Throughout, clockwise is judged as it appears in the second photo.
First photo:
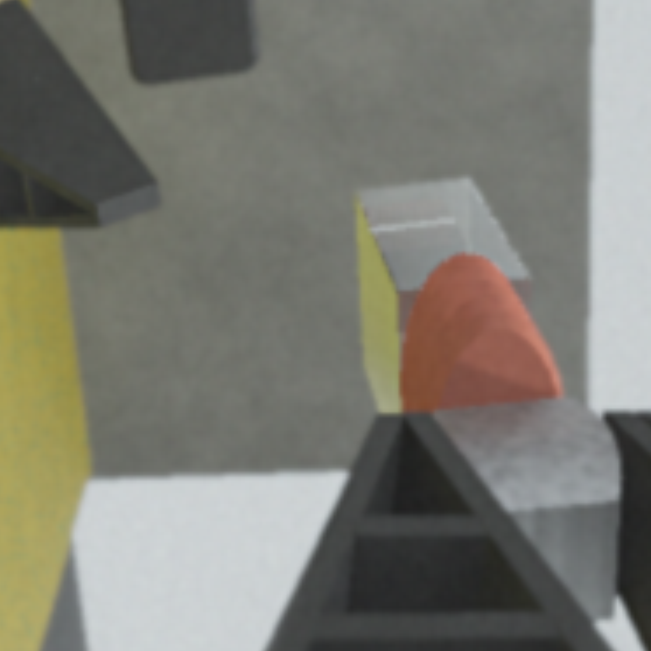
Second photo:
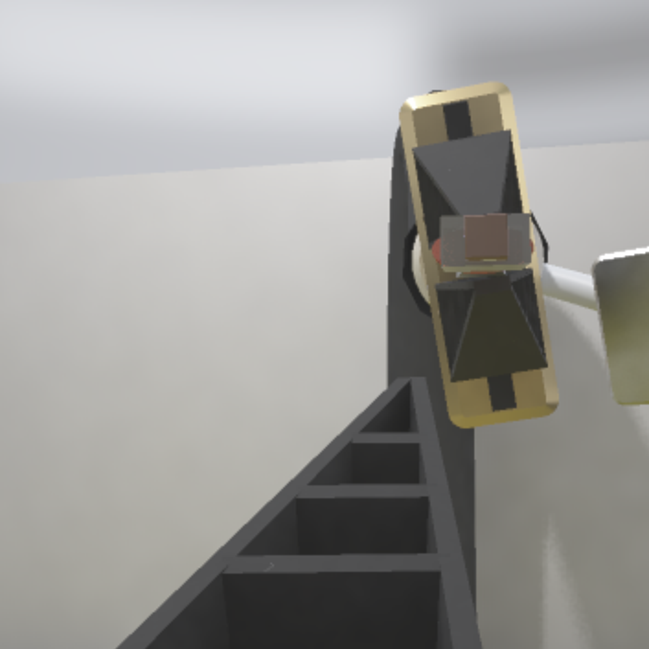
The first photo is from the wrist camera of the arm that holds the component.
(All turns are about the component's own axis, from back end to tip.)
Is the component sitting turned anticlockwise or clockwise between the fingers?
clockwise
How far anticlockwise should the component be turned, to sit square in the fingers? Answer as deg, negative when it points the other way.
8
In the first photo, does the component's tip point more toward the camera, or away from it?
away
